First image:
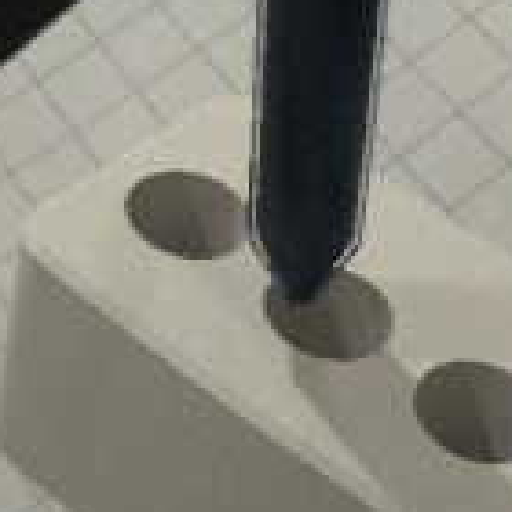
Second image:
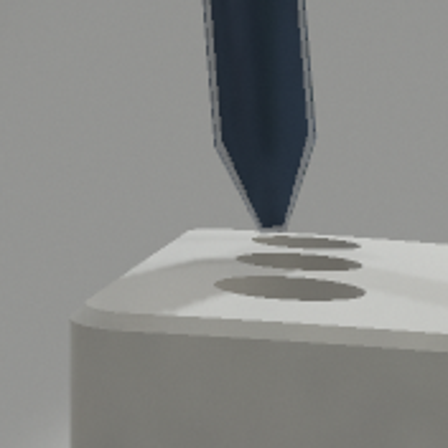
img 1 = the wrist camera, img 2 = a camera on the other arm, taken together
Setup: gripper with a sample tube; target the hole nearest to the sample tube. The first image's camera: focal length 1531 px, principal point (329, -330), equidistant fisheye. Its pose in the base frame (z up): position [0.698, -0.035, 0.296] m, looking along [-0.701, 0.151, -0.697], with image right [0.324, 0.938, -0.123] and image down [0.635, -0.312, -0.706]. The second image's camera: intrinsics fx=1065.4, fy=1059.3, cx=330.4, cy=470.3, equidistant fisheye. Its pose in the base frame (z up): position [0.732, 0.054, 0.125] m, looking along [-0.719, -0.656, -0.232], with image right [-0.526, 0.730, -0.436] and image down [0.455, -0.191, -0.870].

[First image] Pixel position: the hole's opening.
(329, 311)
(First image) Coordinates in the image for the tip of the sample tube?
(299, 297)
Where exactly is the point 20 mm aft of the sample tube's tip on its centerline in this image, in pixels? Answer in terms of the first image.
(308, 182)
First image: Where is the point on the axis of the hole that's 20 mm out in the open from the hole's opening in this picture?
(369, 195)
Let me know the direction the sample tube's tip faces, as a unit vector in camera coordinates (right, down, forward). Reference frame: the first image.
[-0.06, 0.90, 0.44]
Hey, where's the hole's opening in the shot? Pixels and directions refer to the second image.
(299, 261)
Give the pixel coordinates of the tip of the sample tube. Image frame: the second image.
(273, 232)
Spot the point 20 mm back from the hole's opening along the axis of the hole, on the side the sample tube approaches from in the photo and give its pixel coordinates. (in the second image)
(309, 107)
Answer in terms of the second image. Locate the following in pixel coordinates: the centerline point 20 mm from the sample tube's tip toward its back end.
(260, 83)
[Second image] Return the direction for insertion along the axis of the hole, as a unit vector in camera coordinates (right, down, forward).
[-0.07, 0.95, 0.32]
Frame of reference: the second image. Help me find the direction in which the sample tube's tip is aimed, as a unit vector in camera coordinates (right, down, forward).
[0.08, 0.97, 0.22]
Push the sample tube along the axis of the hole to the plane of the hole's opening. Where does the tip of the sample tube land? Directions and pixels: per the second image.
(271, 257)
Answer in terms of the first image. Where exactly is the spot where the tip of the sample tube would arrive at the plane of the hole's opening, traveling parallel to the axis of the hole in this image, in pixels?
(293, 314)
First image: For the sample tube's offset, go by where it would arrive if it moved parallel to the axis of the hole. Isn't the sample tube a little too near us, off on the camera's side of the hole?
Yes
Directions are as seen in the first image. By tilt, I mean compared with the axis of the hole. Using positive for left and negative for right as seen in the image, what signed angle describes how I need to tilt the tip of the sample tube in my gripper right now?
9°
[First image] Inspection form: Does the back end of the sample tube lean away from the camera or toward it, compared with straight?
The back end leans 6° toward the camera.
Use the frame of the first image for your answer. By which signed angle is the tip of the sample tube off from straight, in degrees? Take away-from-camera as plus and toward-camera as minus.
+6°
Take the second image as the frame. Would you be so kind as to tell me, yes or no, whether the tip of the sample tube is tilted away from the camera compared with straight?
No
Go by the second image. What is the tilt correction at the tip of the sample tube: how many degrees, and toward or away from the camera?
6° away from the camera
